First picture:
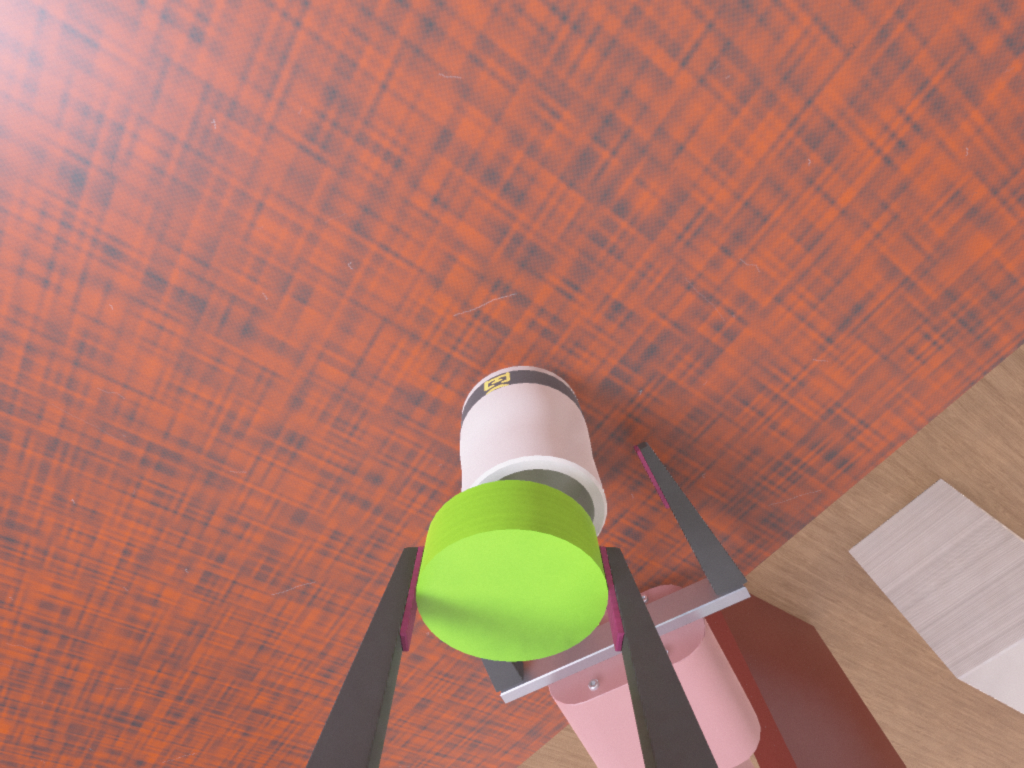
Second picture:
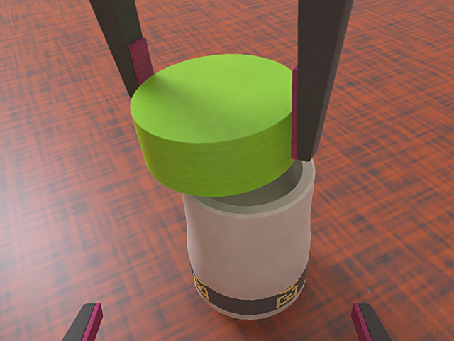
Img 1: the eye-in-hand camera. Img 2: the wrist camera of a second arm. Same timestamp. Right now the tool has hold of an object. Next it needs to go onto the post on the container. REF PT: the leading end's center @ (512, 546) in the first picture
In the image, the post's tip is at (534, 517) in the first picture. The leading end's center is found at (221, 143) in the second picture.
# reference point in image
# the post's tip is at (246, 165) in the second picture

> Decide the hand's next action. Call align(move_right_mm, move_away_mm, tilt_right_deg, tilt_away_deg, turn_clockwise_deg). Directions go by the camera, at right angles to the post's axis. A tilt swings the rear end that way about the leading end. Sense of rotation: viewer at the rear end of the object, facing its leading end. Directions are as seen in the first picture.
align(8.2, -2.2, 3, 0, 0)
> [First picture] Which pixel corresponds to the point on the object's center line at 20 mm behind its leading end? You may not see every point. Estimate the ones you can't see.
(512, 600)
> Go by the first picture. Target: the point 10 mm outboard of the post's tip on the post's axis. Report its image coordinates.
(537, 540)
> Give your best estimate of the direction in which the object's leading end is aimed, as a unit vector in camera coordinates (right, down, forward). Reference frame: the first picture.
[0.00, -0.46, 0.89]
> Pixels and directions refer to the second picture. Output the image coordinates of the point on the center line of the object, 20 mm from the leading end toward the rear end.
(215, 92)
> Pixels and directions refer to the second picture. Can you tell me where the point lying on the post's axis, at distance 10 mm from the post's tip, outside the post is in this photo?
(245, 143)
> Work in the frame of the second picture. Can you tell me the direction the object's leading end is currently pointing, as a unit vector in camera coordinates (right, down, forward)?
[0.10, 0.76, 0.65]
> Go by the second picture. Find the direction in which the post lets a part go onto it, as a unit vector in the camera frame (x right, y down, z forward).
[0.05, 0.74, 0.67]
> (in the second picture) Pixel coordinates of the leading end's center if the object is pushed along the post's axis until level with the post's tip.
(223, 163)
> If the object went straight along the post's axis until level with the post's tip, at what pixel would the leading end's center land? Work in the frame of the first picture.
(510, 525)
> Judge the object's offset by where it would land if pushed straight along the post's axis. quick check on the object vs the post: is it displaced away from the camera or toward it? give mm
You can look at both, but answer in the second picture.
away from the camera, 1 mm
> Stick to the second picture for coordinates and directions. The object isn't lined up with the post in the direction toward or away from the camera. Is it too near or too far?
Too far
